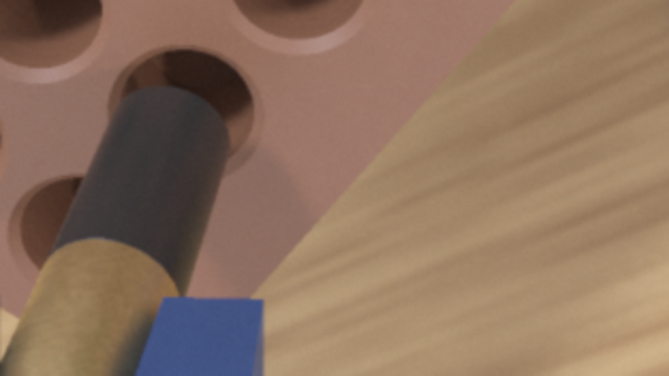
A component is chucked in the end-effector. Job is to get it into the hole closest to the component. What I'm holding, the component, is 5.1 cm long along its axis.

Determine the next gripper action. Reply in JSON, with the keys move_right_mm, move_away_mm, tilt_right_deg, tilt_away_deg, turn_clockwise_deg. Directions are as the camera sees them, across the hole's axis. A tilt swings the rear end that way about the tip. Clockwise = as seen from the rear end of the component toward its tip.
{"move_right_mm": 1.2, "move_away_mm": 0.7, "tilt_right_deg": 5, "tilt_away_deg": -8, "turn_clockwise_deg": 0}

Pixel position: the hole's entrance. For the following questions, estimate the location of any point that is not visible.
(185, 115)

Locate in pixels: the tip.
(170, 135)

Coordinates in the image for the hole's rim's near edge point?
(199, 56)

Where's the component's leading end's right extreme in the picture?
(229, 152)

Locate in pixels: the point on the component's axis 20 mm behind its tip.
(123, 259)

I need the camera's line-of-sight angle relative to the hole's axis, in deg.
31

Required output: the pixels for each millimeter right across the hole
8.3

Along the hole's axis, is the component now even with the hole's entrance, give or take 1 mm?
no

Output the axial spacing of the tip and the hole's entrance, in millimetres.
6

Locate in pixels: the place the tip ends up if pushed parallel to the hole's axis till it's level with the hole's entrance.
(176, 108)
